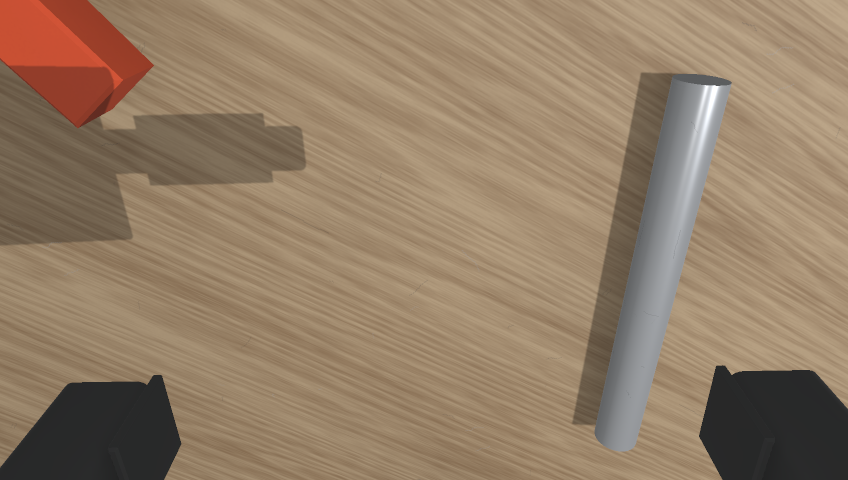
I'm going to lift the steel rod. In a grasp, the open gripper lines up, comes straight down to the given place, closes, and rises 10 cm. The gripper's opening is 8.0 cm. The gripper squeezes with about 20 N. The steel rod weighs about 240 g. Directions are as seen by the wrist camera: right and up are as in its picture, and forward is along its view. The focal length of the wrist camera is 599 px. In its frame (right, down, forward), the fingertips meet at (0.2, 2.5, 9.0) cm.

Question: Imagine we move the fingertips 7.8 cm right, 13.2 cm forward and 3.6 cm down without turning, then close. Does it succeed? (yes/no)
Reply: no

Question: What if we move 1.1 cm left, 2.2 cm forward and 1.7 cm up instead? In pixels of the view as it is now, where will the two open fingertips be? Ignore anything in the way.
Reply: (165, 285) and (592, 276)

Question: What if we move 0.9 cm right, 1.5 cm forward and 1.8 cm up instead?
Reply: (262, 281) and (719, 272)
